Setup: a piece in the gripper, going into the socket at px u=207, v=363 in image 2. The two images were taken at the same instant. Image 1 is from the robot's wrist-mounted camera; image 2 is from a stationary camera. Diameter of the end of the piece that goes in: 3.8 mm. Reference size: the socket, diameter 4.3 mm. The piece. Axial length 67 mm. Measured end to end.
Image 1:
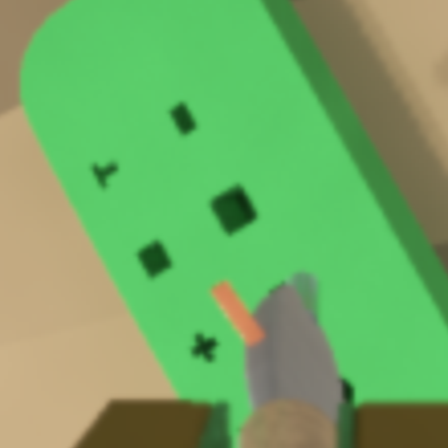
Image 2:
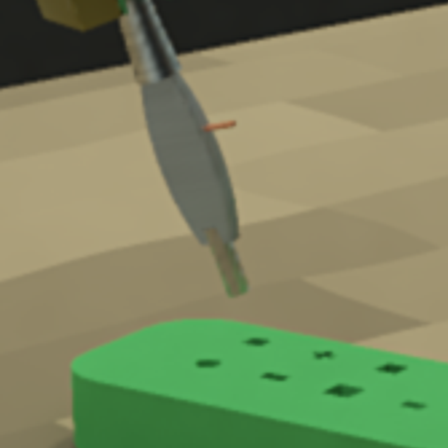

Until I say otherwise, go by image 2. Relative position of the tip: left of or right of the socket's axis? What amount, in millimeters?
right, 5.4 mm

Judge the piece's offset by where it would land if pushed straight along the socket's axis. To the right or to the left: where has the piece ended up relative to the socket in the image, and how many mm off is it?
To the right, 5.4 mm

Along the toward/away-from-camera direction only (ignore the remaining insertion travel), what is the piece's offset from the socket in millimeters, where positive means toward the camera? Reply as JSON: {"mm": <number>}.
{"mm": 16.2}

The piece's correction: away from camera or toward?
Away from the camera.

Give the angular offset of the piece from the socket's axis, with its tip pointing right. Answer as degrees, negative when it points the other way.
18

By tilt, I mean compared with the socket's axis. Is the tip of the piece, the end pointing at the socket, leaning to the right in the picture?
Yes

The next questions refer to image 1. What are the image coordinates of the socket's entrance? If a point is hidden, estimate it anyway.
(338, 393)

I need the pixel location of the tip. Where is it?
(303, 287)

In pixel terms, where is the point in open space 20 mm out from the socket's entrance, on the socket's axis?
(286, 444)

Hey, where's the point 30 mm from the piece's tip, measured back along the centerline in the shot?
(292, 404)

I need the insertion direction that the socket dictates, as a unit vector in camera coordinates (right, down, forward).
[0.26, -0.15, 0.96]

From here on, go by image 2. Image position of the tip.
(239, 292)

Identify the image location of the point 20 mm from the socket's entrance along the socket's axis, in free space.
(204, 245)

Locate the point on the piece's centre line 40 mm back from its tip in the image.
(152, 57)

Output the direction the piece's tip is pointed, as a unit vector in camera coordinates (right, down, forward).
[0.31, 0.91, 0.29]

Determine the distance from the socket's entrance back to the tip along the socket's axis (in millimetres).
16.8 mm

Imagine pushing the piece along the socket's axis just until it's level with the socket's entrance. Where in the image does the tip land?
(242, 393)

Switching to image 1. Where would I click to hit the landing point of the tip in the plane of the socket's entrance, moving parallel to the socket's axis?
(345, 262)
